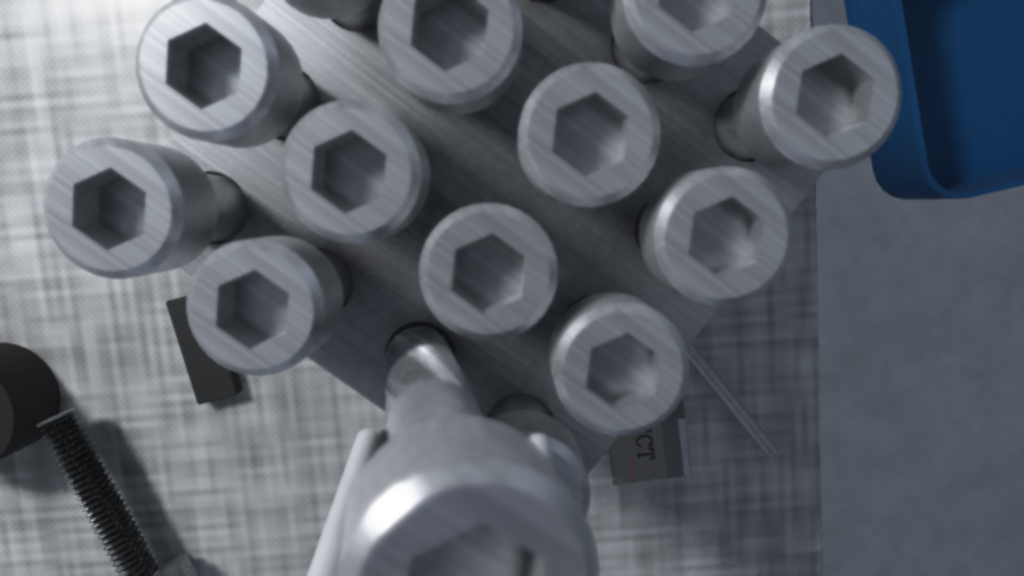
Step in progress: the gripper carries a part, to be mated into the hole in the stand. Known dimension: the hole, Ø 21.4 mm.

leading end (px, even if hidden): (418, 358)
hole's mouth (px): (420, 356)
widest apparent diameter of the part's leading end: 62 px
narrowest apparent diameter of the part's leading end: 59 px
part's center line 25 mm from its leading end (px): (423, 379)
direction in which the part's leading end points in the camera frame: [-0.18, -0.11, 0.98]
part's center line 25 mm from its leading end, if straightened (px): (406, 380)
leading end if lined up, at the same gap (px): (418, 358)
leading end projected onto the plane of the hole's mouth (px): (420, 356)
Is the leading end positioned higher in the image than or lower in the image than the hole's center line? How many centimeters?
0.0 cm
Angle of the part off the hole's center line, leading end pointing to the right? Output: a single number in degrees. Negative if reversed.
-10
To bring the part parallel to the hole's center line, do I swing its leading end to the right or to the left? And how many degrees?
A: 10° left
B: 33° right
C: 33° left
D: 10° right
D
